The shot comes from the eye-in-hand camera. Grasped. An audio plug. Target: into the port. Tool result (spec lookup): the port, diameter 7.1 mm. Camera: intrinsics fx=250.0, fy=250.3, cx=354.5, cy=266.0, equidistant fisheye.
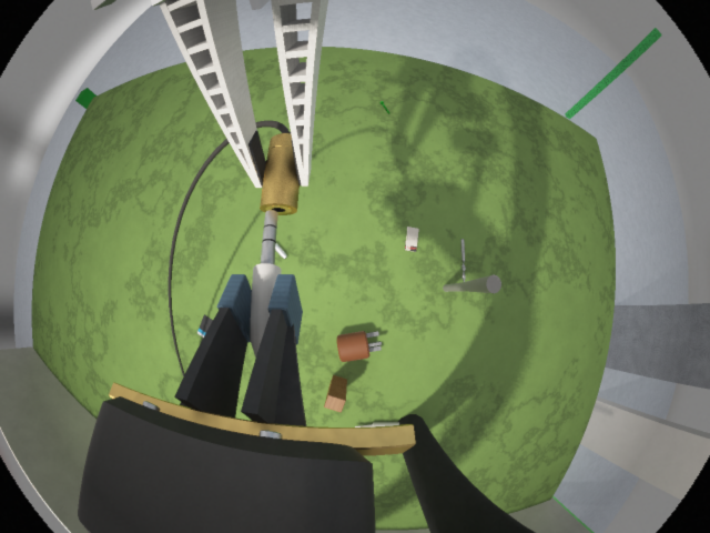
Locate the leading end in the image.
(271, 212)

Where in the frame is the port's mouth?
(278, 209)

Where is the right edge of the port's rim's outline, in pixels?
(285, 210)

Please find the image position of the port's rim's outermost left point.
(271, 209)

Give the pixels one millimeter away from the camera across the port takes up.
0.6

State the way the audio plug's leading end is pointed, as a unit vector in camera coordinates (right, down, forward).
[-0.09, -0.91, 0.40]

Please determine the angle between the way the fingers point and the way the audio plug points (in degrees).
26

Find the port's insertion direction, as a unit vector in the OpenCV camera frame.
[0.02, -1.00, 0.10]

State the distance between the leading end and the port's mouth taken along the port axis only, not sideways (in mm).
2

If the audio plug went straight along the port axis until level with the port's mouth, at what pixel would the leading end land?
(272, 209)

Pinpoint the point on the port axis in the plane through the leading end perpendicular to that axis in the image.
(278, 213)

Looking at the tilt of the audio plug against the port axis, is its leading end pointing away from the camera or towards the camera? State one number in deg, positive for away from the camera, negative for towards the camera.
19

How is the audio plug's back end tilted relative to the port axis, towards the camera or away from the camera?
Towards

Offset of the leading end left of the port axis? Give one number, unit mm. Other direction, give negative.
3

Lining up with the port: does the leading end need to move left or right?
Right
